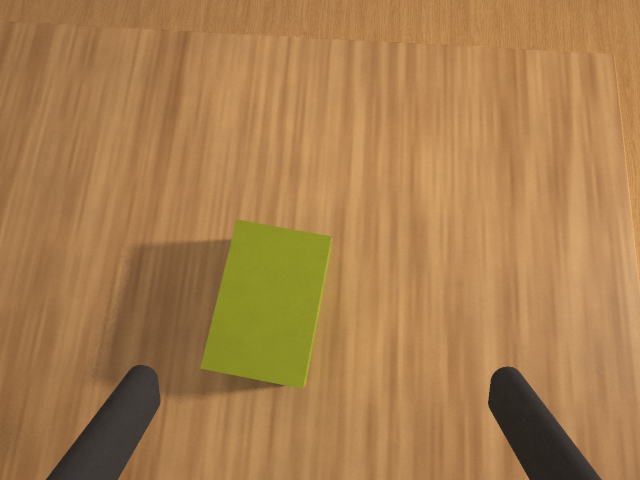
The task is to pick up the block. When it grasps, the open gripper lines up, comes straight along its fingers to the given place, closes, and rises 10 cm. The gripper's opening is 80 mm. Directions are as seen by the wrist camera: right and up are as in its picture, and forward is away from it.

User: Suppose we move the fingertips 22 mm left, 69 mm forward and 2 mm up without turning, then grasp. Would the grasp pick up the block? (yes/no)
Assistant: no

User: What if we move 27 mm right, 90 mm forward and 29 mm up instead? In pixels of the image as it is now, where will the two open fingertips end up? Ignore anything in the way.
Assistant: (292, 256) and (470, 256)

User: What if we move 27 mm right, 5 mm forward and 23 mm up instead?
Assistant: (271, 288) and (581, 289)

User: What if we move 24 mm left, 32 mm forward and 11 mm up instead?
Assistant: (122, 317) and (373, 318)

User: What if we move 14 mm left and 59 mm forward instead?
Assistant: (179, 334) and (390, 335)

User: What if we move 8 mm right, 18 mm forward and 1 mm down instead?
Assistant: (212, 369) and (491, 370)

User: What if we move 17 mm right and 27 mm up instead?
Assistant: (231, 277) and (556, 277)
